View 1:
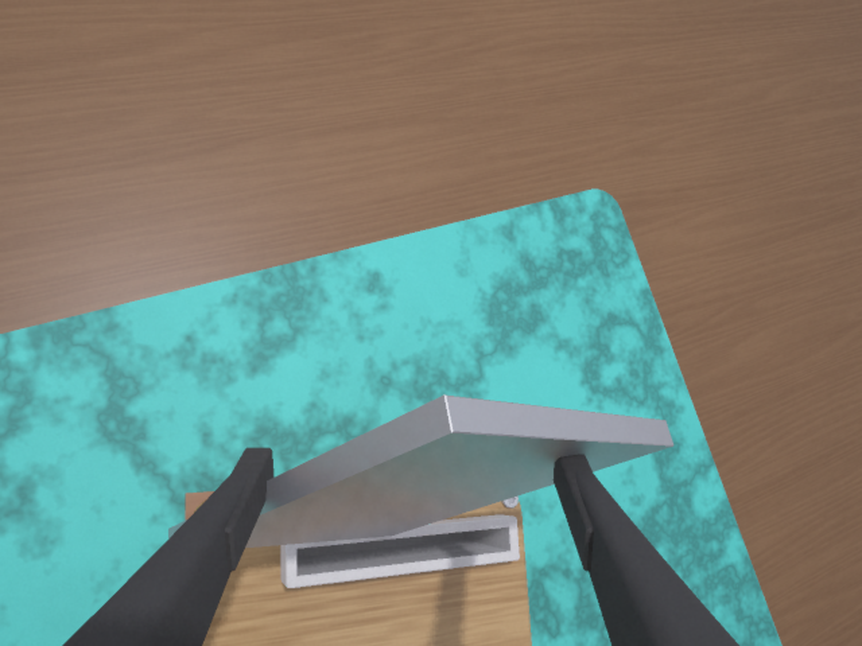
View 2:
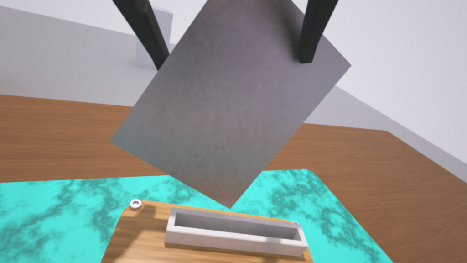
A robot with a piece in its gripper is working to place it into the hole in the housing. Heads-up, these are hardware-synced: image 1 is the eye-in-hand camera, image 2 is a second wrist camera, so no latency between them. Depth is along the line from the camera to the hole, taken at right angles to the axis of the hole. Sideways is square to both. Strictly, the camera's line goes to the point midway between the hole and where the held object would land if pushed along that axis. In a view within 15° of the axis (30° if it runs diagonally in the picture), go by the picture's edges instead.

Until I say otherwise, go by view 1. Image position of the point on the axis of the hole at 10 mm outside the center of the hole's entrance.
(421, 554)

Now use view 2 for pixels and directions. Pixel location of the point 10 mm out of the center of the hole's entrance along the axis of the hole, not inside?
(247, 214)

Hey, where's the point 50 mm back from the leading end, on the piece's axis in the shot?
(238, 94)

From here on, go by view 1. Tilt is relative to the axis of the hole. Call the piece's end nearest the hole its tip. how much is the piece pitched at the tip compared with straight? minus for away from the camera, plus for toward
+15.9°

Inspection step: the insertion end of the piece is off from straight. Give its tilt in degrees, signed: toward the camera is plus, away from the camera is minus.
15.9°

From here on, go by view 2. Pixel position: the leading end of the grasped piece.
(176, 176)

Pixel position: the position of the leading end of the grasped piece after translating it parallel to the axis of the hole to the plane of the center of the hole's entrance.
(170, 201)

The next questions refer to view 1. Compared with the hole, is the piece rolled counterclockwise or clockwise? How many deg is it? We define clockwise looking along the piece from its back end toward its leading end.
clockwise, 0.6°

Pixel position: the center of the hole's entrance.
(410, 550)

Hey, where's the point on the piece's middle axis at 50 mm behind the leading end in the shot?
(419, 485)

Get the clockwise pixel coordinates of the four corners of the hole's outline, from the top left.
(297, 548), (509, 527), (511, 551), (297, 576)

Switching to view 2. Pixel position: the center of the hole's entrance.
(241, 226)

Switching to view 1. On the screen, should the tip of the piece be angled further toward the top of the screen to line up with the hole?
Yes

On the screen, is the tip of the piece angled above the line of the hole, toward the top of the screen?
No

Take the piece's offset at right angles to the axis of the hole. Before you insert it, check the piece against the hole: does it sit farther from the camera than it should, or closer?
Closer

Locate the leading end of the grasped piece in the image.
(293, 532)

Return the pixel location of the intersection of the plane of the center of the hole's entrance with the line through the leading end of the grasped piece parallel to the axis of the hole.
(282, 527)

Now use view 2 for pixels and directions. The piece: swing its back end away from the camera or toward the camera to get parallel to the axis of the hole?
toward

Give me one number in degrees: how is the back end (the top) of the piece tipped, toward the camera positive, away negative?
-20.5°
